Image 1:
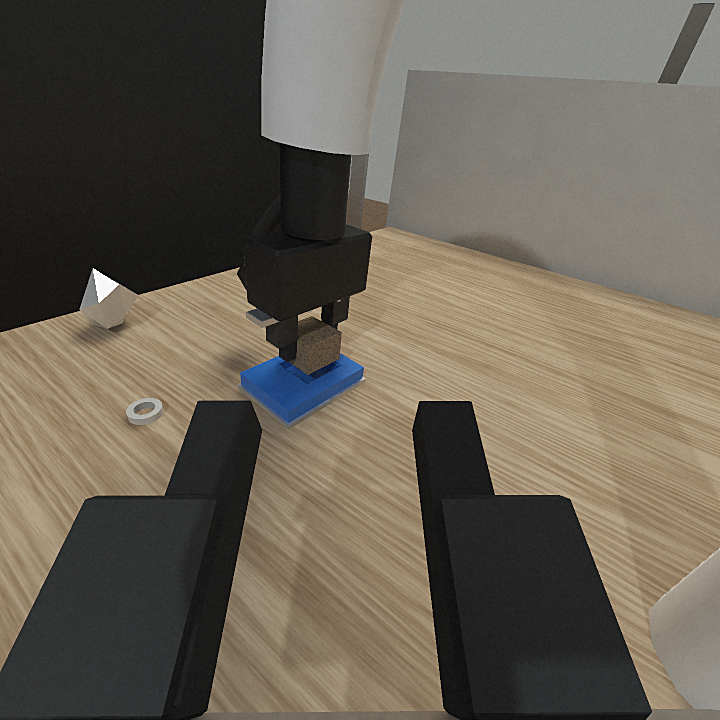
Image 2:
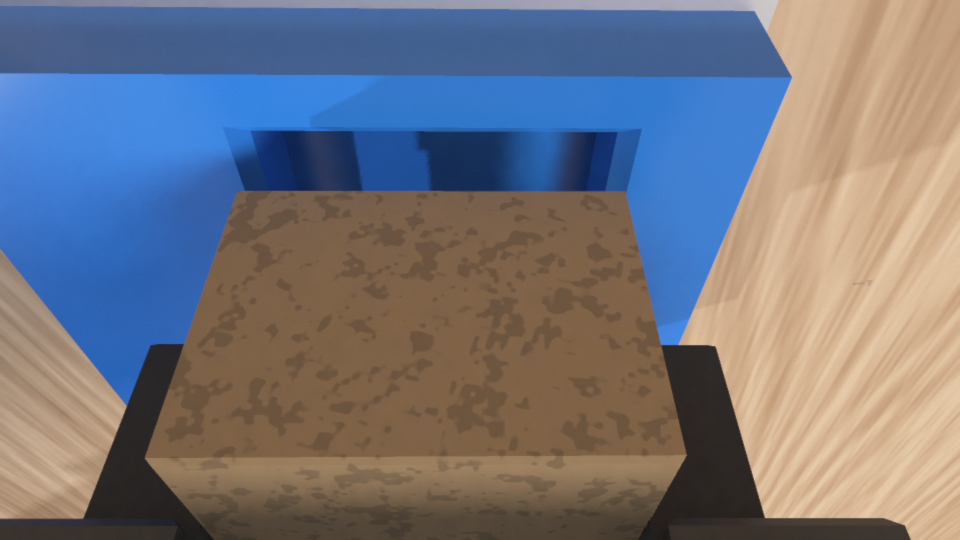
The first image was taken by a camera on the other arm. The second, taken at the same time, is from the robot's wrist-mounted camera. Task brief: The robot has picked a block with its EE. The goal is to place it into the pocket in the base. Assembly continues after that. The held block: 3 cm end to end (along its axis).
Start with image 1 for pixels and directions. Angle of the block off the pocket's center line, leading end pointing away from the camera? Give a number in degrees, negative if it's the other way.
-0.3
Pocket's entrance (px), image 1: x=309, y=363
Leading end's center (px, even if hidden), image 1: x=309, y=357
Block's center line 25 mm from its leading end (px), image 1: x=310, y=334
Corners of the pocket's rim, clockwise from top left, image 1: x=278, y=361, x=310, y=347, x=339, y=365, x=307, y=382
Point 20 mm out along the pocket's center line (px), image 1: x=309, y=345
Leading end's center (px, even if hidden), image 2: x=439, y=306
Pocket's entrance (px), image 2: x=440, y=265
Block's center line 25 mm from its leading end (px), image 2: x=431, y=502
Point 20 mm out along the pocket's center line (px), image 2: x=434, y=398
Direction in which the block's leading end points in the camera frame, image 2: [-0.01, -0.75, 0.66]
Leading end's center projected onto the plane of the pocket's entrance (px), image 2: x=440, y=265
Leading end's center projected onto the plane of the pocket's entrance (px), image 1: x=309, y=363
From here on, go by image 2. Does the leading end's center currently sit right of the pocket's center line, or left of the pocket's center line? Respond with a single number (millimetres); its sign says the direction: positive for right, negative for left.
0.1
